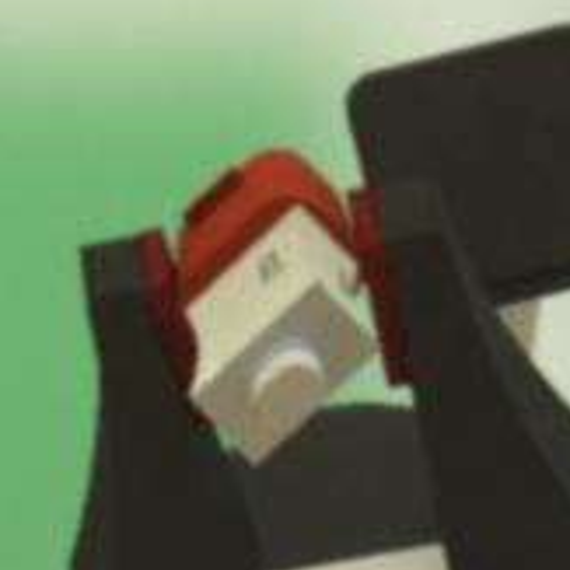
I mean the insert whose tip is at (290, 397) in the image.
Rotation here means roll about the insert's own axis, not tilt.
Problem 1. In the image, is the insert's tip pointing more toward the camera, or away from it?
Toward

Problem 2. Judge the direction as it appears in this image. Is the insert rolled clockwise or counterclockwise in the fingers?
Counterclockwise

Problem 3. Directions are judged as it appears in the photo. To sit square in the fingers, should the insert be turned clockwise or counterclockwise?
Clockwise
